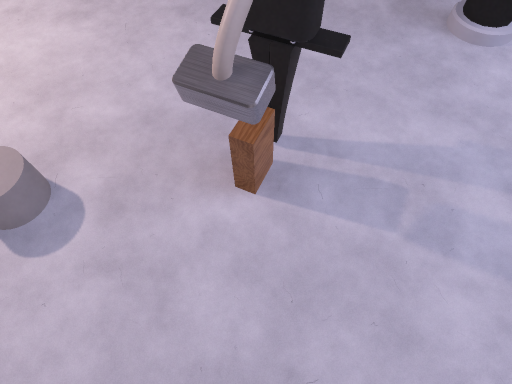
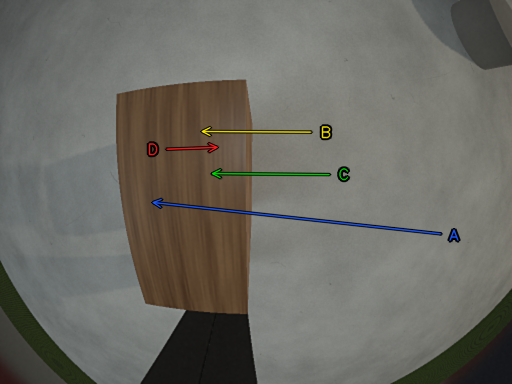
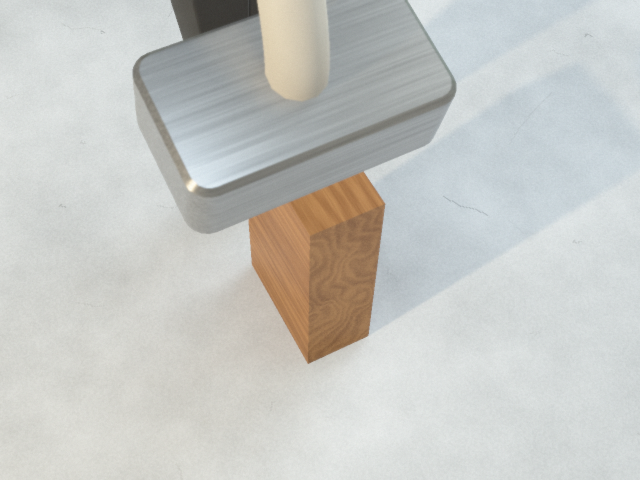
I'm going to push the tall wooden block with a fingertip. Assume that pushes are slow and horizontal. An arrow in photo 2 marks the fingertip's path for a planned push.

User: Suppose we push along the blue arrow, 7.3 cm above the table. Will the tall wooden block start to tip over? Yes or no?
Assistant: Yes
